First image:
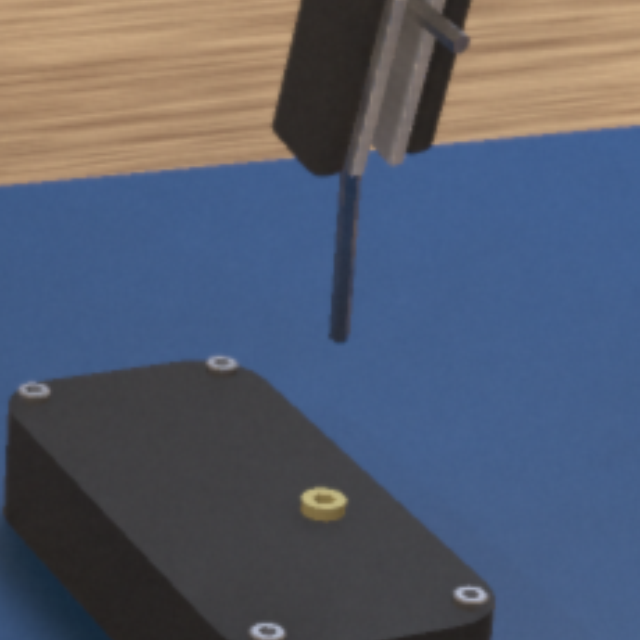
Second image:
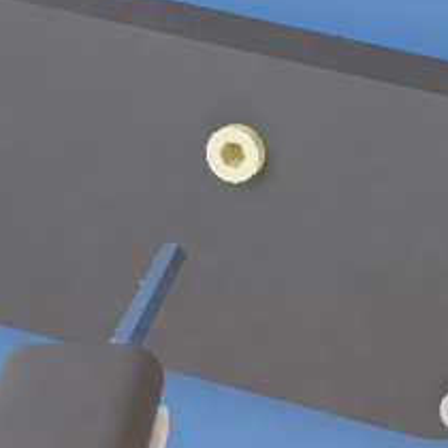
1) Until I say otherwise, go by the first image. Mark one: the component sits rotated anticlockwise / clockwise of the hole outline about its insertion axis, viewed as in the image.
anticlockwise

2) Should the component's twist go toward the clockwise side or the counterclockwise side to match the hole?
clockwise

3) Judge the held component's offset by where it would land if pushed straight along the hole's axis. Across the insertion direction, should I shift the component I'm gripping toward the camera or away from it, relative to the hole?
I should shift it away from the camera.

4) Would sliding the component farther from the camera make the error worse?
No

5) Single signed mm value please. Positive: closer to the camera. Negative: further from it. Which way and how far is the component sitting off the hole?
6

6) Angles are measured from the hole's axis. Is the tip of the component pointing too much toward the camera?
No
